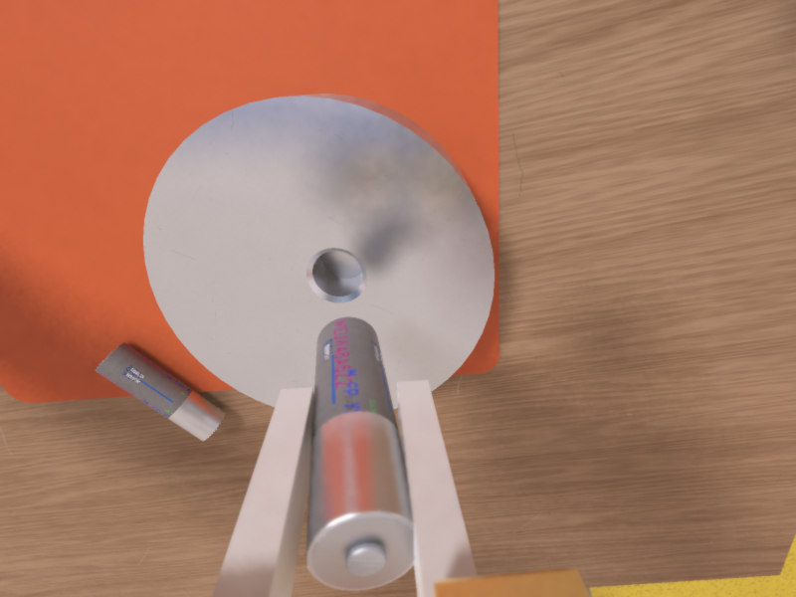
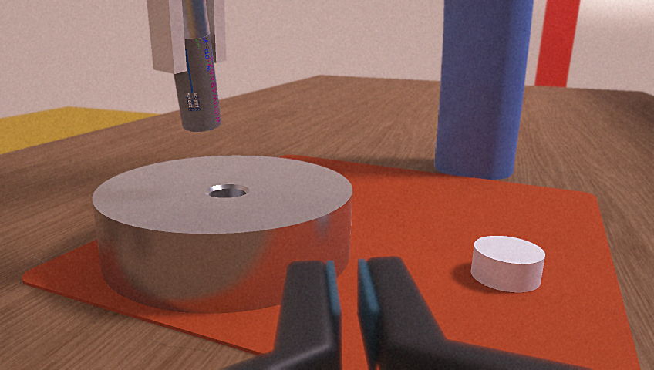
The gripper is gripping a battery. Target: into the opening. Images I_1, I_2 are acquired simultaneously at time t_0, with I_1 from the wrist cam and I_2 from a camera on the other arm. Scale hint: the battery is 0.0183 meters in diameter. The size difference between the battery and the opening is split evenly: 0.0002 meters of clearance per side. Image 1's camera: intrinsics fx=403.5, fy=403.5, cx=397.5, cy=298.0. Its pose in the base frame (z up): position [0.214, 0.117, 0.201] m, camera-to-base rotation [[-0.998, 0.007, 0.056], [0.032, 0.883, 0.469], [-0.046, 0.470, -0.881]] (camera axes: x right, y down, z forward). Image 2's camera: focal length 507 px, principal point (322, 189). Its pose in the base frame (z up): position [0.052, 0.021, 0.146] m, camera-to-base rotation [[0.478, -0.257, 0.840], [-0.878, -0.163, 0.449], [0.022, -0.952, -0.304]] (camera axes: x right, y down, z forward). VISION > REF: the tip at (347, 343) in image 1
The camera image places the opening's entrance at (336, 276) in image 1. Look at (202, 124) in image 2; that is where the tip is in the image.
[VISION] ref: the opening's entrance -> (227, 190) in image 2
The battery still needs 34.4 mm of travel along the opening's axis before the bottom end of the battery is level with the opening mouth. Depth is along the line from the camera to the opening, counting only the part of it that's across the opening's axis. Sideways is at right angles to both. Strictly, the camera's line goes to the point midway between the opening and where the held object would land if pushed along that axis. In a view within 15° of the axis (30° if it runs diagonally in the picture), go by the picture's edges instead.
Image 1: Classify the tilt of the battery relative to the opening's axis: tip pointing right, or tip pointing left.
Left

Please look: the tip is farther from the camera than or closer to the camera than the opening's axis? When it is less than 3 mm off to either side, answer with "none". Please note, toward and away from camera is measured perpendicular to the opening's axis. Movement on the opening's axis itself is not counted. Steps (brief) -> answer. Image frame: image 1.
Image 1: tip at (347, 343), opening at (336, 276)
Image 2: tip at (202, 124), opening at (227, 190)
Let g be the gap along the axis, d the offset away from image 1's camera, and s the offset to the right in image 1
s ≈ 10.8 mm
In image 1 it looks 17.2 mm out along the axis: 0.46 g + 0.89 d - 0.07 s = 17.2
In image 2 it looks 31.8 mm out along the axis: 0.95 g + 0.27 d - 0.15 s = 31.8
Solving: g = 34.5 mm, d = 2.3 mm
So: none

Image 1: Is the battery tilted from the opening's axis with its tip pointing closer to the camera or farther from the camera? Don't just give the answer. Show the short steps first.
Tip at (347, 343)
50 mm back along its center line: (359, 477)
If it were straight, that would be at (307, 492)
The difference has a component of 23.3 px closer to the camera
At about 3.52 px/mm, that's 23.3 / 3.52 = 6.6 mm
Its tail end leans asin(6.6 / 50) = 8° that way, so its tip points farther from the camera
So: Farther
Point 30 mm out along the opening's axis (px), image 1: (318, 318)
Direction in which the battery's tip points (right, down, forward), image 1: [-0.15, -0.40, 0.90]
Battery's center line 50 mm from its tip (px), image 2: (186, 15)
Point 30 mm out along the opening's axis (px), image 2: (225, 132)
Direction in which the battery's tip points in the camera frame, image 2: [0.02, 0.87, 0.49]
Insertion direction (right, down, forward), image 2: [-0.02, 0.95, 0.30]
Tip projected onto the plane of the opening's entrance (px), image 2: (205, 193)
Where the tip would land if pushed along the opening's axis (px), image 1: (362, 291)

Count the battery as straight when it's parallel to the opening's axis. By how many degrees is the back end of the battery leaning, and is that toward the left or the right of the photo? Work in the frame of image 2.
5°, toward the left.

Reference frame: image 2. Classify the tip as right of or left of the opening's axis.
Left

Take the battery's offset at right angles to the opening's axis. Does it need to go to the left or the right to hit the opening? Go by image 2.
right
